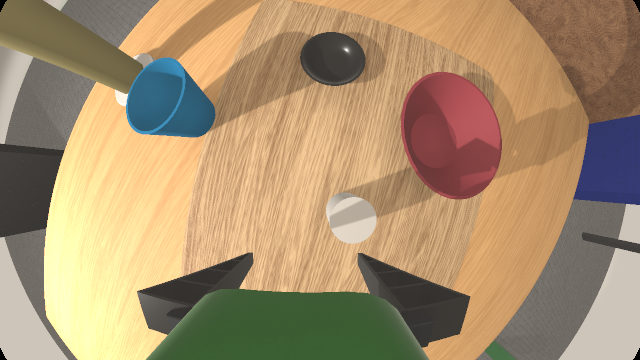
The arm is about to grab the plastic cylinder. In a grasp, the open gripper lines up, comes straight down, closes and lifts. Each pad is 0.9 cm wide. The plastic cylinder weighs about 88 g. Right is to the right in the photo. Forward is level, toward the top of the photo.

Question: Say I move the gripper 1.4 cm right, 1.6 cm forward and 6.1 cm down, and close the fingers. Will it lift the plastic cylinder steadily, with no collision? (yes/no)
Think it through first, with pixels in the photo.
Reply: Open fingertips: (281, 222) and (359, 222)
Their height above the table: 4.2 cm
Way in: a finger hits the plastic cylinder at (365, 222).
Answer: no

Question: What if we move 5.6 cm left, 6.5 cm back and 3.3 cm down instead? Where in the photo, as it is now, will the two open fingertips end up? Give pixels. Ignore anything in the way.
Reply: (215, 300) and (291, 307)

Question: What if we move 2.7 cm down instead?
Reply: (260, 247) and (351, 248)

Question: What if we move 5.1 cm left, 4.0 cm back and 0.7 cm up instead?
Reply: (198, 298) and (291, 308)

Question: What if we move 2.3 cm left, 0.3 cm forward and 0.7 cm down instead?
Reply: (229, 249) and (327, 252)

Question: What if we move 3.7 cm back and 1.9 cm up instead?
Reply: (251, 311) and (359, 312)

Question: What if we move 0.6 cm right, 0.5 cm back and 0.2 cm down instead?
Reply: (261, 263) and (363, 263)

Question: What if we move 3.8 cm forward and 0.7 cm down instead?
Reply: (252, 208) and (357, 208)

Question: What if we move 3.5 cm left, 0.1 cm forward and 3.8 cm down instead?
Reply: (228, 241) and (311, 244)
